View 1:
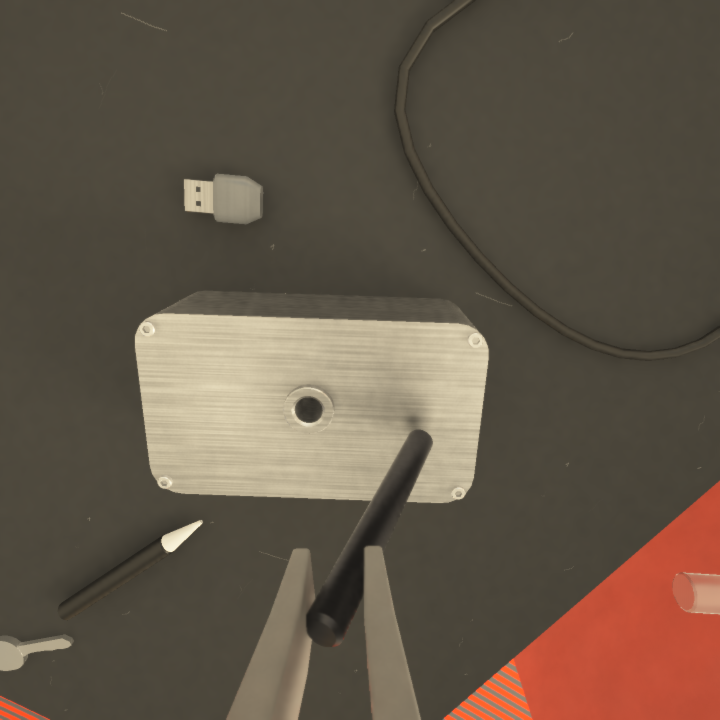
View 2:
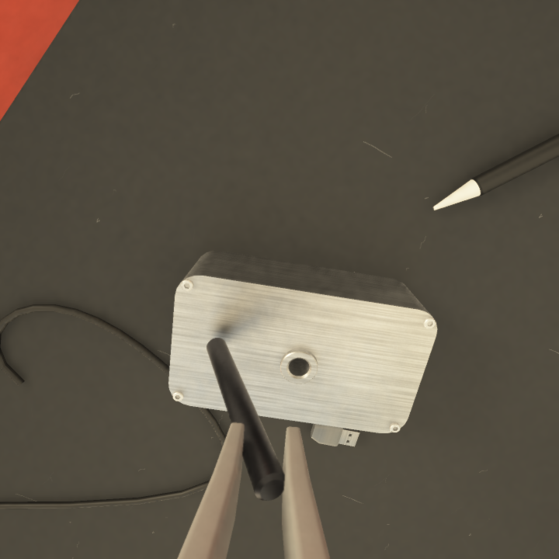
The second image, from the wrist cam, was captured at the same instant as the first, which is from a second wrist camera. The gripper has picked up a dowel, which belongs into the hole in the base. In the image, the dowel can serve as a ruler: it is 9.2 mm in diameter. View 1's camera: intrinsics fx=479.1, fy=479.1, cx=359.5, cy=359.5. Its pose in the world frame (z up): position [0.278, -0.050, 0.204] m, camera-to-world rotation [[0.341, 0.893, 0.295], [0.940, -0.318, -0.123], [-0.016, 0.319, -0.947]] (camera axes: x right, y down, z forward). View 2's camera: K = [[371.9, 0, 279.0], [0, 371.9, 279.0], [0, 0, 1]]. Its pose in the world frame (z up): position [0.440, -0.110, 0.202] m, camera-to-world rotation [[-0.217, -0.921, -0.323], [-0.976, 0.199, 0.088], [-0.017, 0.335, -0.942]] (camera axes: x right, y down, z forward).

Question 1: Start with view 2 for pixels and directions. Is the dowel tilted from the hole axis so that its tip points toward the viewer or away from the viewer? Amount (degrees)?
away, 3 degrees
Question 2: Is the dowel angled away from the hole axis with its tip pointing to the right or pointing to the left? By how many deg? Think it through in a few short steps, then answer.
Tip at (216, 345)
50 mm back along its center line: (242, 412)
If it were straight, that would be at (189, 419)
The difference has a component of 50.7 px to the right
At about 2.93 px/mm, that's 50.7 / 2.93 = 17.3 mm
Its back end leans asin(17.3 / 50) = 20° that way, so its tip points to the left
Answer: left, 20 degrees
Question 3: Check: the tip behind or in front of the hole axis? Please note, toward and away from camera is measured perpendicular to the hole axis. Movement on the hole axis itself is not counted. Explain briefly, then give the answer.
View 2: tip at (216, 345), hole at (298, 368)
View 1: tip at (420, 439), hole at (308, 411)
Let g be the gap along the axis, d the offset away from view 2's camera, and s the offset to the right in view 2
s ≈ -40.6 mm
In view 2 it looks -12.2 mm out along the axis: 0.55 g + 0.82 d + 0.17 s = -12.2
In view 1 it looks -0.9 mm out along the axis: 0.43 g - 0.87 d + 0.25 s = -0.9
Solving: g = 3.6 mm, d = -8.9 mm
Answer: in front
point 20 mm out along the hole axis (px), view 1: (301, 437)
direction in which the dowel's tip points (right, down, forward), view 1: [0.36, -0.35, 0.87]
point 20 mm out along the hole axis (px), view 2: (300, 394)
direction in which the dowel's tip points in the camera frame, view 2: [-0.33, -0.31, 0.89]
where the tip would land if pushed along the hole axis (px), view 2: (217, 341)
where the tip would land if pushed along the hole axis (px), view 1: (420, 434)
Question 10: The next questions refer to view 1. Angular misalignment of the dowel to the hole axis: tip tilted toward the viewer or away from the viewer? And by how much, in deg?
toward, 3 degrees
